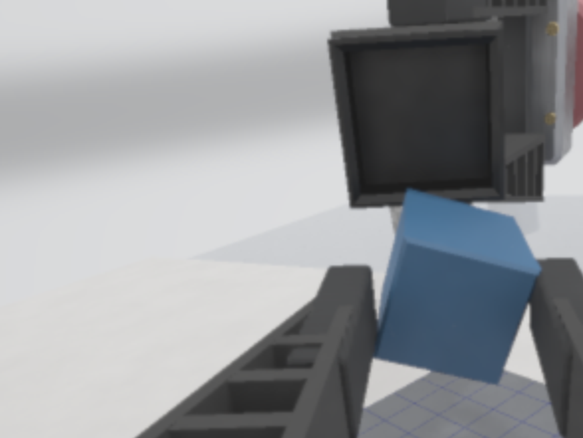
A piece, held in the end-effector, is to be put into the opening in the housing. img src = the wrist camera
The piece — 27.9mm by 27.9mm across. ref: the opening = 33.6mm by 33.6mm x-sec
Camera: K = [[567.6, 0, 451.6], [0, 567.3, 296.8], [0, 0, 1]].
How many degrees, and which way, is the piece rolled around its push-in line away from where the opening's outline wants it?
18.9° clockwise.
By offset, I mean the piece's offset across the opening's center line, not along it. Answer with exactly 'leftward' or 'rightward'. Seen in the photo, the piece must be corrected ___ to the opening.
leftward
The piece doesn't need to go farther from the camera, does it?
No, it doesn't.
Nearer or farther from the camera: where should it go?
nearer
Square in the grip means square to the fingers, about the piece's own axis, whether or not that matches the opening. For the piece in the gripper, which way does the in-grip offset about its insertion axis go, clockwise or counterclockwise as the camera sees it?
clockwise
